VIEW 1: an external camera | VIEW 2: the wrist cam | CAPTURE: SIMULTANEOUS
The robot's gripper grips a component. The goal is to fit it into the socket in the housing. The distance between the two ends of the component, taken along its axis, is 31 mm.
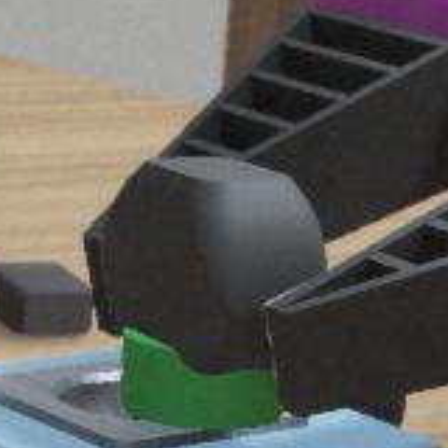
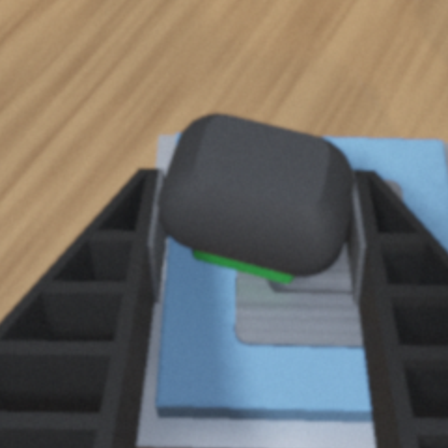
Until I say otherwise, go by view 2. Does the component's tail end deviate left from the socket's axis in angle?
No
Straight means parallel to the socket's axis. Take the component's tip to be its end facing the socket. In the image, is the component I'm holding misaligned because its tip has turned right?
No
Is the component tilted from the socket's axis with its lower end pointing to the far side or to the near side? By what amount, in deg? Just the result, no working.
Near side, 0.5°
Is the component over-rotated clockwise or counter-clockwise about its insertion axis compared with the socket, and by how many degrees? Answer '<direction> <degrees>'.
clockwise 12.9
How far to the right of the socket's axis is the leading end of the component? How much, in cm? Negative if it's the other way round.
-1.4
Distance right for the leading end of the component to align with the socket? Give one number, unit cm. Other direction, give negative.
1.4
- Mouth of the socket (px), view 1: [142, 395]
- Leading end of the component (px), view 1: [205, 410]
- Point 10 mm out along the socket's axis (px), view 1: [148, 320]
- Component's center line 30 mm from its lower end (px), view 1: [216, 174]
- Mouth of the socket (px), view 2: [323, 255]
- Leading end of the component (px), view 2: [248, 242]
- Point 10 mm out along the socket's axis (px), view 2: [330, 232]
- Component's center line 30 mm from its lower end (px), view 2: [262, 161]
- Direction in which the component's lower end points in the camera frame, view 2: [-0.06, 0.62, 0.79]
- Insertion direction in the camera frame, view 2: [-0.02, 0.62, 0.79]
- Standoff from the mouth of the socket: 0.2 cm
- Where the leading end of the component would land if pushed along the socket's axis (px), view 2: [248, 246]
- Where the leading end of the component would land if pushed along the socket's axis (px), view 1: [204, 423]
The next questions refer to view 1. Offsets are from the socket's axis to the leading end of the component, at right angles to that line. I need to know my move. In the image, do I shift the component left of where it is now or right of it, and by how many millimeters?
Left of it, 8 mm
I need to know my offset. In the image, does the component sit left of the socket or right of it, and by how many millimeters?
Right of it, 8 mm
